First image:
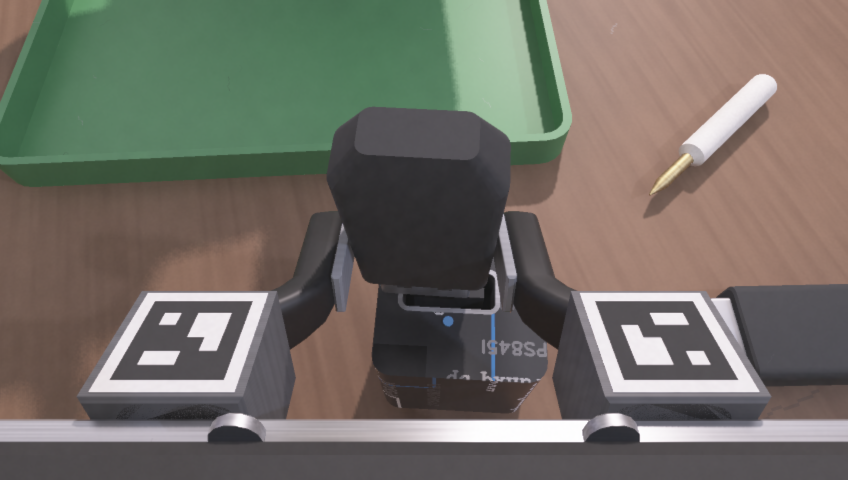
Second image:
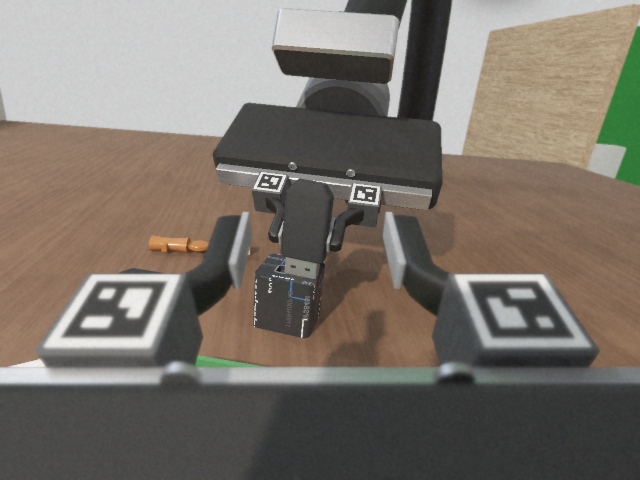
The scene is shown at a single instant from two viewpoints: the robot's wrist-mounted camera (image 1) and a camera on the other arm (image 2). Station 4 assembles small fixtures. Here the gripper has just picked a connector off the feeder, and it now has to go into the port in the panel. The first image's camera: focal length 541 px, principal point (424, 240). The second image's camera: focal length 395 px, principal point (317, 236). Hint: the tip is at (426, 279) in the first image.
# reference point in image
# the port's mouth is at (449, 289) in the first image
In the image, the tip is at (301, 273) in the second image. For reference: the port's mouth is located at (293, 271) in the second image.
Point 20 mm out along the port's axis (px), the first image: (452, 245)
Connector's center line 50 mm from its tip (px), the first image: (417, 134)
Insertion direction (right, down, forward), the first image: [0.01, 0.46, 0.89]
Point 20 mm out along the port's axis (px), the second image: (296, 237)
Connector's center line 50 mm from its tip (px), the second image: (311, 182)
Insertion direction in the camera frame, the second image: [-0.09, 0.92, 0.37]
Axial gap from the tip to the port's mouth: 0 mm
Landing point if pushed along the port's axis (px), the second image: (301, 274)
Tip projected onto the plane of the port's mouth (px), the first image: (426, 279)
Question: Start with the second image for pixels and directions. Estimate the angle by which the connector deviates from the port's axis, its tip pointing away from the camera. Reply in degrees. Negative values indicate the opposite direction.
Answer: -2.8
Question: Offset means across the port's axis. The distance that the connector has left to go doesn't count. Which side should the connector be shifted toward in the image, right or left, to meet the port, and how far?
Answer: Left, 4 mm
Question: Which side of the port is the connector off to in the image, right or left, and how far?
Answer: Right, 4 mm
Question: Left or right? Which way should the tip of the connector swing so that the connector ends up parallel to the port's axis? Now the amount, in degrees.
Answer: Right, 1.3 degrees
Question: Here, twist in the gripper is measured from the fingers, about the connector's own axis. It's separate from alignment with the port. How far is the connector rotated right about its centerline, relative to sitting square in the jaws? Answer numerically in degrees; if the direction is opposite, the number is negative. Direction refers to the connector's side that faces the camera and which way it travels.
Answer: -4.5
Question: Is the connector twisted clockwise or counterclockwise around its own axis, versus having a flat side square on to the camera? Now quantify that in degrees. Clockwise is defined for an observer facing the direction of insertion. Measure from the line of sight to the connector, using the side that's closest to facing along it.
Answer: Clockwise, 14.1 degrees
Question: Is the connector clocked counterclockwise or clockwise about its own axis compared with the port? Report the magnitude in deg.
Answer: Clockwise, 1.4 degrees
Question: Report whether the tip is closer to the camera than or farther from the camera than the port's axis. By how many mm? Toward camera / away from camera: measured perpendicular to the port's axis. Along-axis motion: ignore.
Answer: Closer, 3 mm
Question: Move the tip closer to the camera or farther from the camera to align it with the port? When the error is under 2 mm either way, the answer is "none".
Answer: Farther
